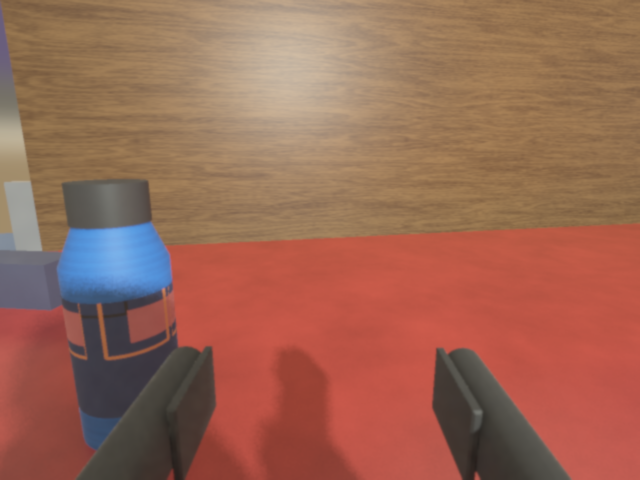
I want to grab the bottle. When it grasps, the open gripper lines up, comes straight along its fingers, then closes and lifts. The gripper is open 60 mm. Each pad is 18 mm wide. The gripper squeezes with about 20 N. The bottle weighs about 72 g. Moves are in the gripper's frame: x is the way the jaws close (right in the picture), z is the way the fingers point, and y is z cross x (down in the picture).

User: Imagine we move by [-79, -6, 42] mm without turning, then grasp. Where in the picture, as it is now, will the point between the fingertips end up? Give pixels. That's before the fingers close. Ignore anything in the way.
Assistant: [116, 297]

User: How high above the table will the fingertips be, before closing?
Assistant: 57 mm

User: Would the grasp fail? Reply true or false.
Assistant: false

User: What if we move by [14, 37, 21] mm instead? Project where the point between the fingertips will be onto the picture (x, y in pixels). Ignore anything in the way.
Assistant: [364, 435]

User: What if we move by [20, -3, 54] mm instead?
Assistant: [373, 294]

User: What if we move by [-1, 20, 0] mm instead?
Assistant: [320, 439]

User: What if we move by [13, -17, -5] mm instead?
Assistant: [376, 329]

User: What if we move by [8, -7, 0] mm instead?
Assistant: [353, 354]

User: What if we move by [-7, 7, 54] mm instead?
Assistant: [308, 317]
